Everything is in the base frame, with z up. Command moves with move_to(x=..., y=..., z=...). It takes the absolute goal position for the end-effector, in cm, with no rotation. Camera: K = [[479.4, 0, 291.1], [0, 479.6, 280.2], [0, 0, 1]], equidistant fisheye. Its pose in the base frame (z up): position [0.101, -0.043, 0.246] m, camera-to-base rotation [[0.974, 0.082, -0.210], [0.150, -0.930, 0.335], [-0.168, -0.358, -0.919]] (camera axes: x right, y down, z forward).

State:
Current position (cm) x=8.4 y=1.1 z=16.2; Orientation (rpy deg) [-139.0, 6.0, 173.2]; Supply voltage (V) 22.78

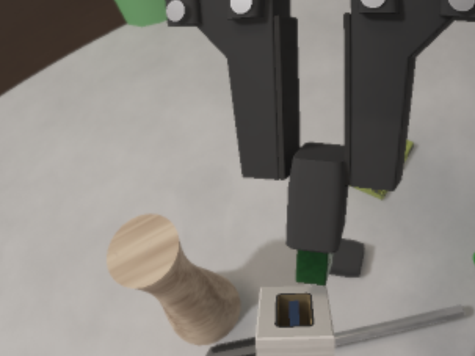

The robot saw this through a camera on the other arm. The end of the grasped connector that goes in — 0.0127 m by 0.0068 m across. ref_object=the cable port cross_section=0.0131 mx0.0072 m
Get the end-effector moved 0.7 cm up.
move_to(x=8.4, y=1.1, z=16.9)
